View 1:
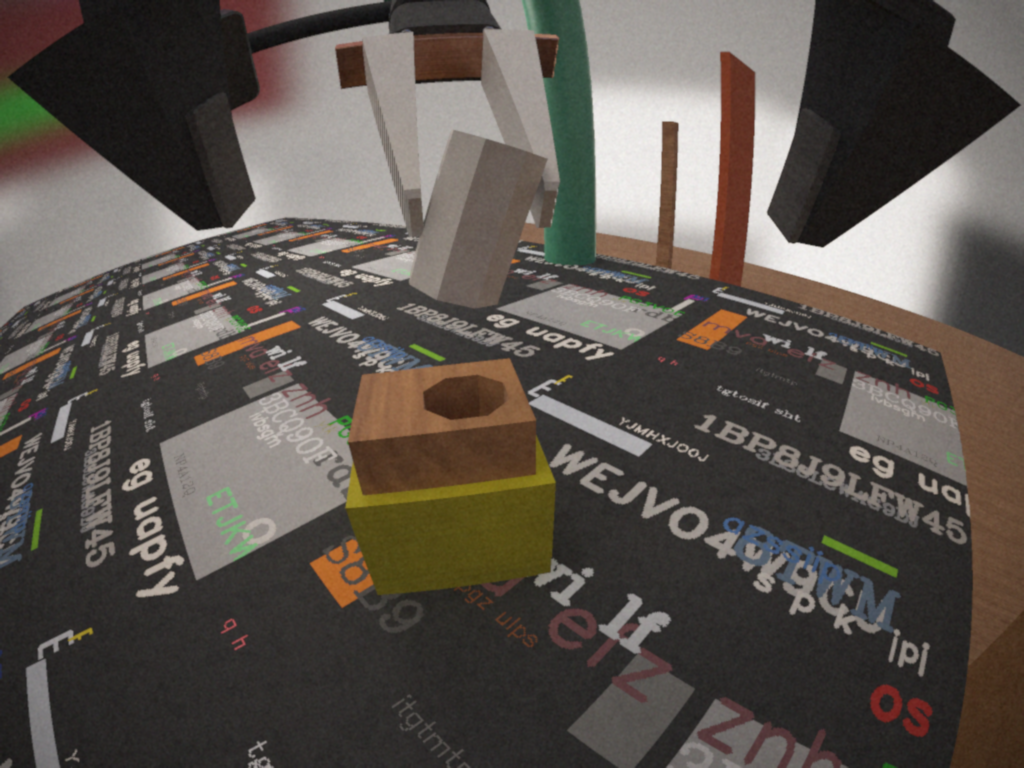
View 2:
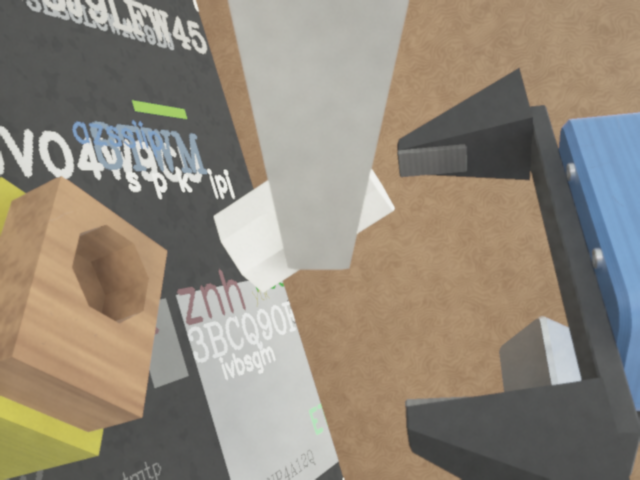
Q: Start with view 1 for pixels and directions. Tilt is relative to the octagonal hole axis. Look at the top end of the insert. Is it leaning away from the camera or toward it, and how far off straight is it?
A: Toward the camera, 3.2 degrees
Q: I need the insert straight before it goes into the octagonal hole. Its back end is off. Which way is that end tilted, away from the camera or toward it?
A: Toward the camera.
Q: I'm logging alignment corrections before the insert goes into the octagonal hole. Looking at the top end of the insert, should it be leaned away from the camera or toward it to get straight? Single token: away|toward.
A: away
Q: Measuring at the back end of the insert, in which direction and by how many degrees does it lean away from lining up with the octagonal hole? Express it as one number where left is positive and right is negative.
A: -19.6°
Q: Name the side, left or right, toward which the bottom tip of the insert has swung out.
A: left
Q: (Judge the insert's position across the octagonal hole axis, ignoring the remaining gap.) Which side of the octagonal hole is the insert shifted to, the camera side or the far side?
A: The camera side, 9 mm.
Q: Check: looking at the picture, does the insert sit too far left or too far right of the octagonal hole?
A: Too far left
